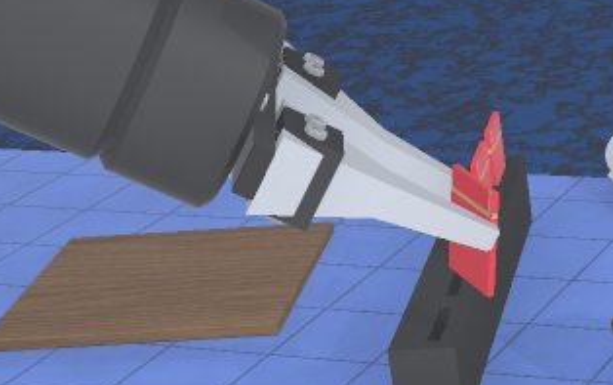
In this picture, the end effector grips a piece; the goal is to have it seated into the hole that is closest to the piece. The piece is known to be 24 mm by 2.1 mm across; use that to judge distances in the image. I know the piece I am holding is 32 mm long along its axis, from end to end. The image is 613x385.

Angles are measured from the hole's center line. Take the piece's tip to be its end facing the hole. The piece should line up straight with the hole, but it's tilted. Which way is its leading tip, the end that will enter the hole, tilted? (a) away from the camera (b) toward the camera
a
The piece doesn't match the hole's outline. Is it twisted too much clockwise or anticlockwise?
anticlockwise
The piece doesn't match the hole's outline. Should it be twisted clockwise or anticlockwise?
clockwise
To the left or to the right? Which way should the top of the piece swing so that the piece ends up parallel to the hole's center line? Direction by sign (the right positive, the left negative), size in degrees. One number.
-9
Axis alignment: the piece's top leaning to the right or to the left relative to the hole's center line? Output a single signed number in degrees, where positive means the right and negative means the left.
9
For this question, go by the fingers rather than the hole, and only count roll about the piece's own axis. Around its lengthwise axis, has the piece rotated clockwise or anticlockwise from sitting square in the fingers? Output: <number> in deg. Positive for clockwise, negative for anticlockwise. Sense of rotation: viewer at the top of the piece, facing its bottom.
-24
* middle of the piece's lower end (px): [470, 281]
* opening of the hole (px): [439, 323]
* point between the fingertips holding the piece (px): [490, 221]
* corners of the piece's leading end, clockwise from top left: [448, 266], [454, 265], [493, 296], [487, 297]
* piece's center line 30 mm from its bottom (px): [475, 185]
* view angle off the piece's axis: 66 degrees
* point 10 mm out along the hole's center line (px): [435, 291]
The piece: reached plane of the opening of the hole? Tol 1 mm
no
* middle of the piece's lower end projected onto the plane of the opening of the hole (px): [476, 320]
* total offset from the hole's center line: 10.8 mm
